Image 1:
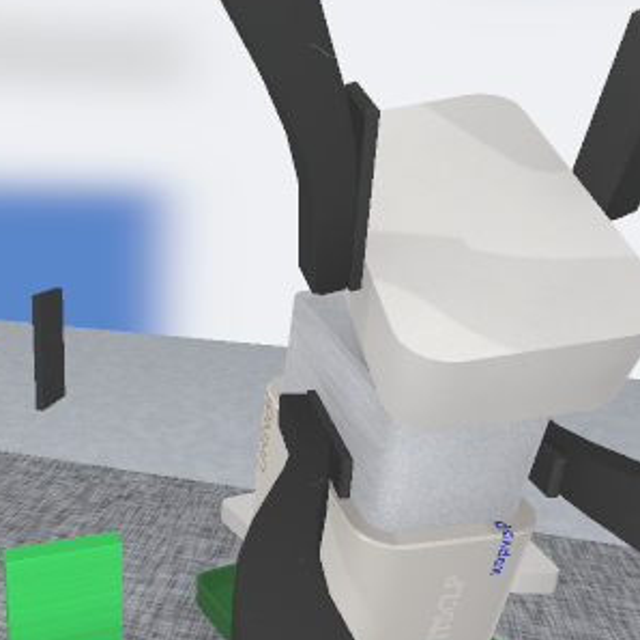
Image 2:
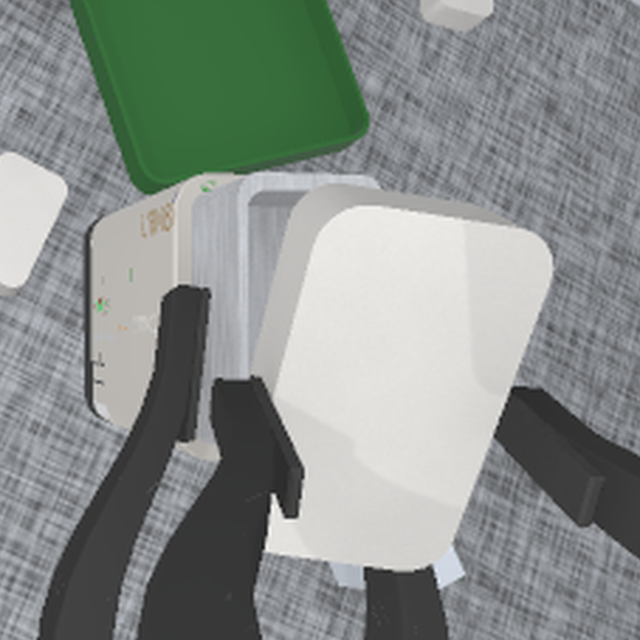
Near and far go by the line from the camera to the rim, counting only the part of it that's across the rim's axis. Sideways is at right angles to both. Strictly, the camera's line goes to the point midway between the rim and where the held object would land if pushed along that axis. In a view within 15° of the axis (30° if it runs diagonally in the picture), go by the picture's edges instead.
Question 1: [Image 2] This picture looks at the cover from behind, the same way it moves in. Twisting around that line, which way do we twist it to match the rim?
Counterclockwise.
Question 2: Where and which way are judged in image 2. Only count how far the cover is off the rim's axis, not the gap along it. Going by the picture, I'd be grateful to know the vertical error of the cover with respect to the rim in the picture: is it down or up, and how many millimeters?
Down, 8 mm
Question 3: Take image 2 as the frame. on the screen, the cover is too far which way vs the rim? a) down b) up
a
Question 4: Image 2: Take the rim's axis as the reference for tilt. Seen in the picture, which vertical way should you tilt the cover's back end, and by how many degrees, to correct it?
Up, 20°
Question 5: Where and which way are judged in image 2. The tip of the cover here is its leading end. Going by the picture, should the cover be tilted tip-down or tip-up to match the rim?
tip-down
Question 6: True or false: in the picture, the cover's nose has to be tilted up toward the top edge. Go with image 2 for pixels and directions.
False
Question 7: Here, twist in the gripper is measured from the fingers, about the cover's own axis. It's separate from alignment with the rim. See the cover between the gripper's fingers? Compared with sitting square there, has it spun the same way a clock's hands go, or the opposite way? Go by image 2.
It has spun the same way as a clock's hands, by 7°.
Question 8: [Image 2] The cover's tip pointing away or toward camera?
away
